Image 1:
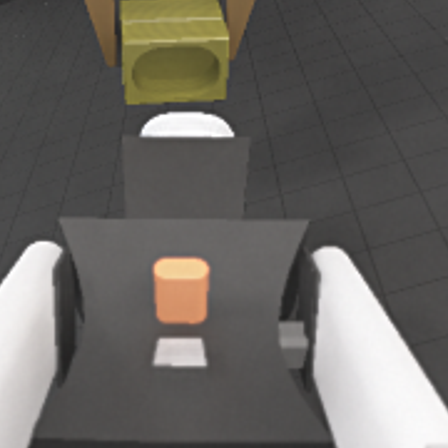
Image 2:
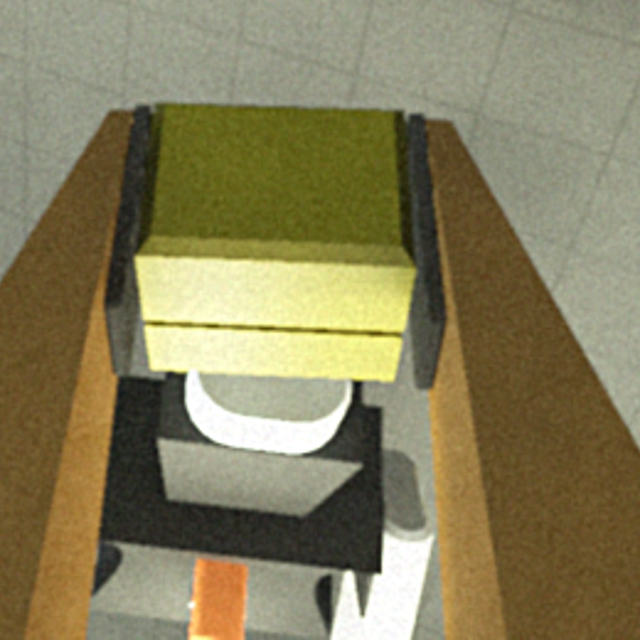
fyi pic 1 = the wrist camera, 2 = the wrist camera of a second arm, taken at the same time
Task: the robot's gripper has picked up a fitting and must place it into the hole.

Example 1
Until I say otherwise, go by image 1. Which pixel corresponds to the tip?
(187, 136)

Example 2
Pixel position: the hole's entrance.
(176, 72)

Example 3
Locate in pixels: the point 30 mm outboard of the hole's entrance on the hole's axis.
(190, 147)

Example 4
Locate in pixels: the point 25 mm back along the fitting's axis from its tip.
(185, 217)

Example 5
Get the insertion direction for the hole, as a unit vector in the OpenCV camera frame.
[-0.12, -0.69, 0.71]

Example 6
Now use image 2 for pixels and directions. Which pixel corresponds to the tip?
(272, 371)

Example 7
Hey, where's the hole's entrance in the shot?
(273, 298)

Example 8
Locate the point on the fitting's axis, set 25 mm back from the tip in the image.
(248, 440)

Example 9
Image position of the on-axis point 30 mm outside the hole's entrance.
(270, 415)

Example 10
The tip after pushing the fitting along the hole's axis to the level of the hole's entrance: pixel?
(275, 278)

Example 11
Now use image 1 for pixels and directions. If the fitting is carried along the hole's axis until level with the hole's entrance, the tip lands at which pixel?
(176, 81)

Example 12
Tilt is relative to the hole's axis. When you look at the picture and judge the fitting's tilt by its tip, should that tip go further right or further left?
The tip should go further left.

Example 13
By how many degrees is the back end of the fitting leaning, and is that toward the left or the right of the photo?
8°, toward the left.

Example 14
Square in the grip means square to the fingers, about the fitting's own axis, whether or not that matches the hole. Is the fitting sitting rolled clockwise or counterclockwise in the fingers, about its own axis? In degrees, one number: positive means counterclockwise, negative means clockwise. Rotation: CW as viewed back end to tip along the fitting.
1

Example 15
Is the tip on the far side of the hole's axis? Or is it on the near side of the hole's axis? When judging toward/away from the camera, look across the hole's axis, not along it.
Far side

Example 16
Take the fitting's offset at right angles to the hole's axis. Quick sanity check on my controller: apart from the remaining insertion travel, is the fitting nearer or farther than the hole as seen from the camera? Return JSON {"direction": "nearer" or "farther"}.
{"direction": "farther"}

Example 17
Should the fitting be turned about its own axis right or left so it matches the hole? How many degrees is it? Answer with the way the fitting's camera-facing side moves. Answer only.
Right, 1 degree

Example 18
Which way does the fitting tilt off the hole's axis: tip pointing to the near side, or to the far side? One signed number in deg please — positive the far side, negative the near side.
-2

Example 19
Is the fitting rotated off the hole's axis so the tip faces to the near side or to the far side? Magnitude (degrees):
Near side, 2 degrees

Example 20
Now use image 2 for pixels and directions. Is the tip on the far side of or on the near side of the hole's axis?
Far side
